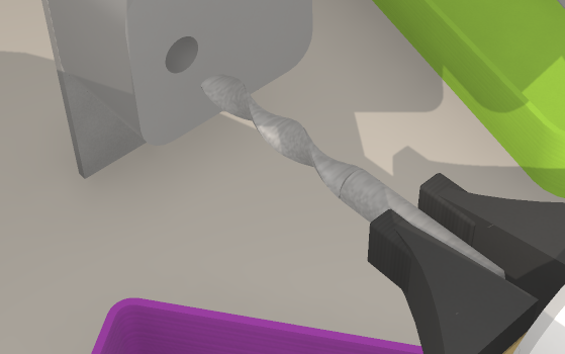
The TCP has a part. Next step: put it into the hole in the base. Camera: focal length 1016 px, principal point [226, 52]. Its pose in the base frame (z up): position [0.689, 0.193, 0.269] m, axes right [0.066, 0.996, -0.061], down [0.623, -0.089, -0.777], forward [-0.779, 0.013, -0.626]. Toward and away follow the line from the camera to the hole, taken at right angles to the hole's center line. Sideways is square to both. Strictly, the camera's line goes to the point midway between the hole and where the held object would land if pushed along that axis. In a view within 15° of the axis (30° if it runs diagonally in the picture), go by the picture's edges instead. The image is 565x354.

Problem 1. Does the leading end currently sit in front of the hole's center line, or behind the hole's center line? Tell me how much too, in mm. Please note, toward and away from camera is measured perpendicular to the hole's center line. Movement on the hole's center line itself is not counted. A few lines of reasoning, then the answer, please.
Leading end at [213, 81], hole at [181, 54]
Gap along the axis ≈ 15.4 mm
Pushed straight in, it lands at [182, 58]
Its miss has a component of 2.0 px away from the viewer
Scale that way ≈ 2.13 px/mm
Offset = 2.0 / 2.13 = 0.9 mm
Final answer: Behind, 0.9 mm
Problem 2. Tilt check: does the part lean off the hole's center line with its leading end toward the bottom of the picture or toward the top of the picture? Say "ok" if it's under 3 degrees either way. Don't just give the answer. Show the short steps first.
Leading end at [213, 81]
50 mm back along its center line: [332, 170]
If it were straight, that would be at [332, 170]
The difference has a component of 0.3 px toward the top of the picture
At about 3.78 px/mm, that's 0.3 / 3.78 = 0.1 mm
Its back end leans asin(0.1 / 50) = 0° that way
Final answer: ok
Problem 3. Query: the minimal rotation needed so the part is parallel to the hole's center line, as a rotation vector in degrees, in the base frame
[0, 0, 0]
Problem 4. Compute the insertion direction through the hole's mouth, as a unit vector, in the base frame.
[-0.81, -0.59, 0.00]
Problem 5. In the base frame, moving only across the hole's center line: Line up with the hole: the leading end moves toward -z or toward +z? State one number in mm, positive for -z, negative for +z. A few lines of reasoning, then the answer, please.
Move toward the bottom of the picture ≈ -0.8 mm, along [0.48, -0.67, -0.57]
Move away from the viewer ≈ -1.0 mm, along [-0.33, 0.46, -0.82]
z: -0.8 × -0.57 + -1.0 × -0.82 = 1.3 mm
Final answer: -1.3
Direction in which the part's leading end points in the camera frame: [-0.64, -0.45, 0.62]
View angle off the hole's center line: 50 degrees
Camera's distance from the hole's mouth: 31.0 cm
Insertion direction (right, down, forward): [-0.64, -0.45, 0.62]
